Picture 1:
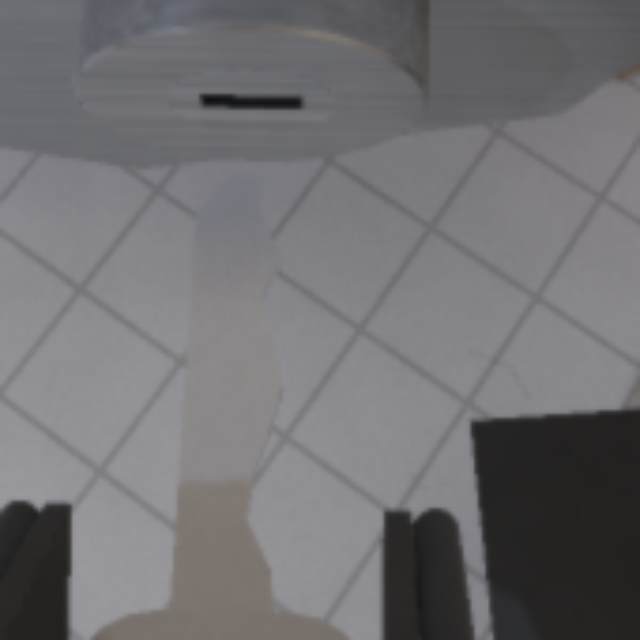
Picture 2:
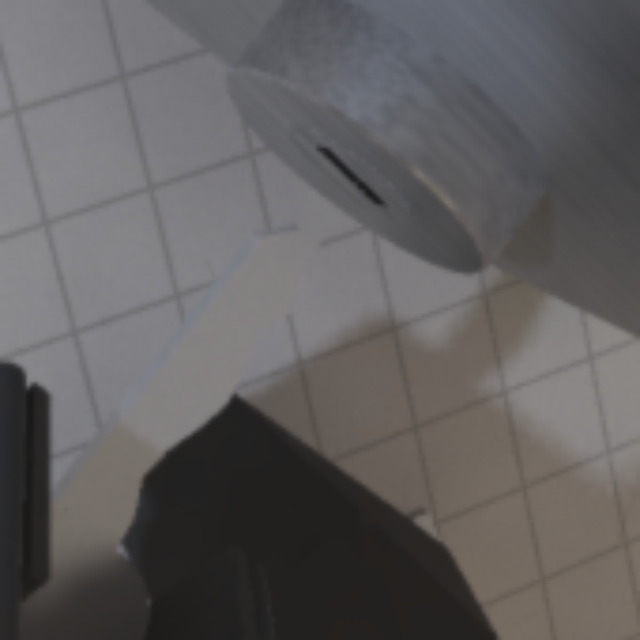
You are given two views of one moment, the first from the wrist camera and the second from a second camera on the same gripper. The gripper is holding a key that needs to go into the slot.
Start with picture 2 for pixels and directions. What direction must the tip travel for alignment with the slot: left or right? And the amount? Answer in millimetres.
left, 0.1 mm
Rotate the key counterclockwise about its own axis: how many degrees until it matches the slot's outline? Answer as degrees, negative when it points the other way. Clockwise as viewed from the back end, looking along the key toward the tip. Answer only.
0.0
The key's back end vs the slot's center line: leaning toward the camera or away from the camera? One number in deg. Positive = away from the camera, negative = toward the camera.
-0.2
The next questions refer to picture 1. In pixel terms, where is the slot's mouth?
x=252, y=101
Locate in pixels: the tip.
x=247, y=180
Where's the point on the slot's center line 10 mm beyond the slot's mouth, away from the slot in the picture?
x=245, y=223
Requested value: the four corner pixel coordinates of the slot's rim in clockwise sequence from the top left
x=199, y=93, x=302, y=95, x=303, y=108, x=202, y=107
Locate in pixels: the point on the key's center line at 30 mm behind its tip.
x=226, y=593
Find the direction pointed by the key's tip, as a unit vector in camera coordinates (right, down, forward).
[0.02, -0.87, 0.49]
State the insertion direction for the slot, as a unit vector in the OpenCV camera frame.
[0.02, -0.87, 0.48]
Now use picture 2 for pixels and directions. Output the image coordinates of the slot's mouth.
x=351, y=175
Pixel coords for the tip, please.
x=306, y=235
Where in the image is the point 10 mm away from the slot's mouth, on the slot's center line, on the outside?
x=281, y=265
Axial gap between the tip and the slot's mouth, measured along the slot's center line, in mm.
6.6 mm
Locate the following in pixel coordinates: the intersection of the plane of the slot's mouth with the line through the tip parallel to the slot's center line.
x=352, y=175
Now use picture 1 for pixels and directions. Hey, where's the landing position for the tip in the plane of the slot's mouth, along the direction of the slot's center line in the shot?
x=251, y=100
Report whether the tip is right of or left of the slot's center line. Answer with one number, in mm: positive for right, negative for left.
0.0
